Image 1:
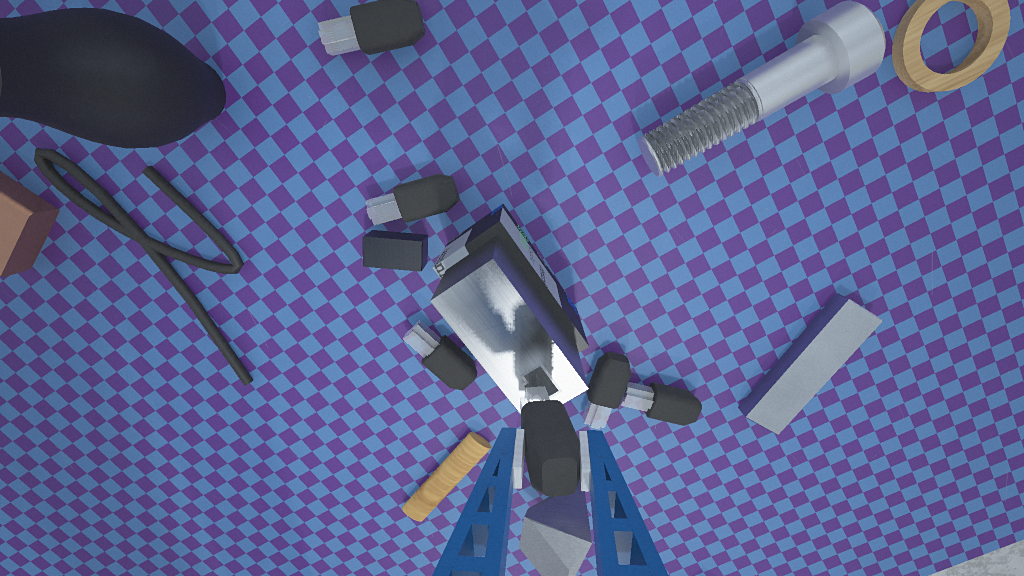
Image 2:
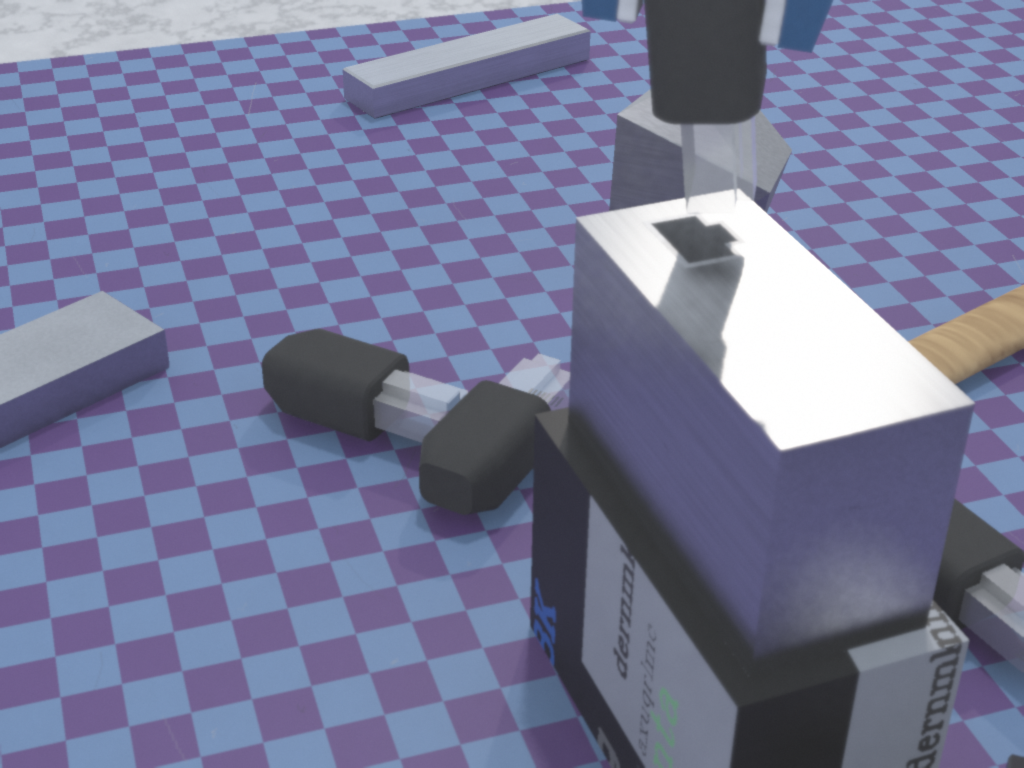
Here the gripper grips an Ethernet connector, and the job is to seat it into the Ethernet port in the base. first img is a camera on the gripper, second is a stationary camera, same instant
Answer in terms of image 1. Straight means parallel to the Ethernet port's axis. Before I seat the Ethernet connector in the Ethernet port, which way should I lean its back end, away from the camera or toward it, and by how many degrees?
Away from the camera, by 5 degrees.
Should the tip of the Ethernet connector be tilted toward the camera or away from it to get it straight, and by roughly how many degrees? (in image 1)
Toward the camera, 5°
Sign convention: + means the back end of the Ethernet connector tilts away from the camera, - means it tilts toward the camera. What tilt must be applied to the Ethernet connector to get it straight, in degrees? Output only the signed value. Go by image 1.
+5
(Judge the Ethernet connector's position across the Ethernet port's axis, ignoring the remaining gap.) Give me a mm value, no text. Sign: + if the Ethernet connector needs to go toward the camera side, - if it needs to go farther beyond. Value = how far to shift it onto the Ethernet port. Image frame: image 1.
4
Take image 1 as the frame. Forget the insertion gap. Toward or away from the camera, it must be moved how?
Toward the camera
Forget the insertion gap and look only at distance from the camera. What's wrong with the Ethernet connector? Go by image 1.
Too far from the camera.
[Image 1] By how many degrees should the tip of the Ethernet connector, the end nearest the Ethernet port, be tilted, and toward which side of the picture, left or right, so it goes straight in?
7° to the right
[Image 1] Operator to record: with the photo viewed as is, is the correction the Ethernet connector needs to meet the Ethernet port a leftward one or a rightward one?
Rightward
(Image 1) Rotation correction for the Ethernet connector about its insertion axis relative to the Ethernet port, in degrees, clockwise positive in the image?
-33
